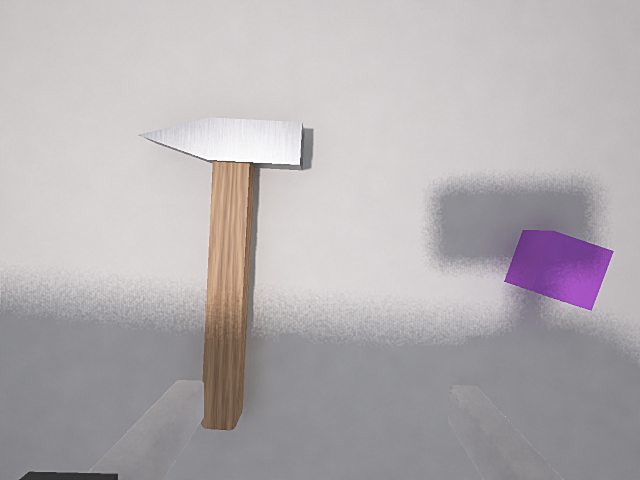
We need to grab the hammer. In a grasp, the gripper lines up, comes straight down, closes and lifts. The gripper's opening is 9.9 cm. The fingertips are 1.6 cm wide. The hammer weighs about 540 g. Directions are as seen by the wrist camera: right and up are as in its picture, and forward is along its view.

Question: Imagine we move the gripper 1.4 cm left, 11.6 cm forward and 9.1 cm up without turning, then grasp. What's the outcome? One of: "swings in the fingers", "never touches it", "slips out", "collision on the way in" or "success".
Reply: collision on the way in
